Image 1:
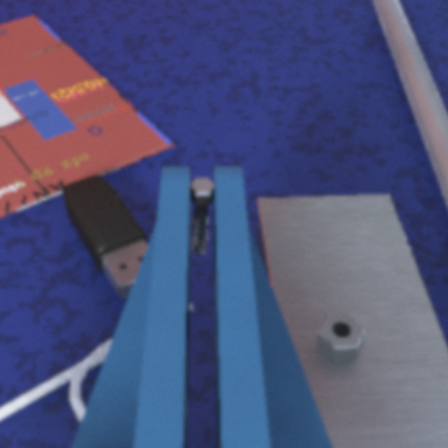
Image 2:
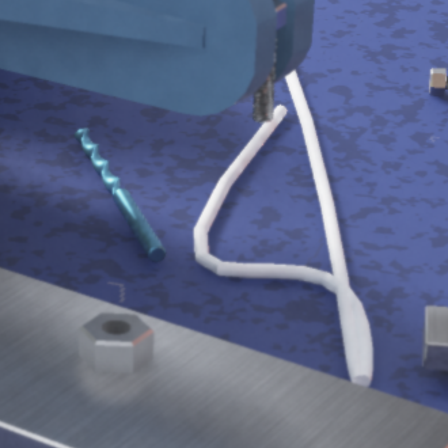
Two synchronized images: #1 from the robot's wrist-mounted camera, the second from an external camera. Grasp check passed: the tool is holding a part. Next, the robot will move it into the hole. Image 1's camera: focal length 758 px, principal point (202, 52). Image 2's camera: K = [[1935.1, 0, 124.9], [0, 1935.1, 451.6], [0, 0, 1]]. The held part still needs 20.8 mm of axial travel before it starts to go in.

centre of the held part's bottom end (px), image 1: (198, 249)
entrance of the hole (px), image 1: (341, 329)
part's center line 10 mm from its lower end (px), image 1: (201, 212)
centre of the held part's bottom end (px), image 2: (263, 119)
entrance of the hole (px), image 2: (116, 327)
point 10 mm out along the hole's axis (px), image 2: (117, 260)
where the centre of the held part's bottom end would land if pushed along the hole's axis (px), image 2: (255, 254)
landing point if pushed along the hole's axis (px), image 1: (199, 320)
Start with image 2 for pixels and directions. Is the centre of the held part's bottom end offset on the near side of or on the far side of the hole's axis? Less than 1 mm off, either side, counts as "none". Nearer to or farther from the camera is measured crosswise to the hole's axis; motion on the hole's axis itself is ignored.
far side
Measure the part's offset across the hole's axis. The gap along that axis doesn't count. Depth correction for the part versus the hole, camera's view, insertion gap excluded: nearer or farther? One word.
nearer
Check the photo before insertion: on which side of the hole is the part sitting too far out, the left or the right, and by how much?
The right, 18.9 mm
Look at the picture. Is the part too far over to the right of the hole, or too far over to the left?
right
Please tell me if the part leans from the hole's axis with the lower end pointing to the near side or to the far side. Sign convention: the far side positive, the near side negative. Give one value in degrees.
2
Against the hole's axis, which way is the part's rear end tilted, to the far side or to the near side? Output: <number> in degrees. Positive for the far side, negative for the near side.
-2
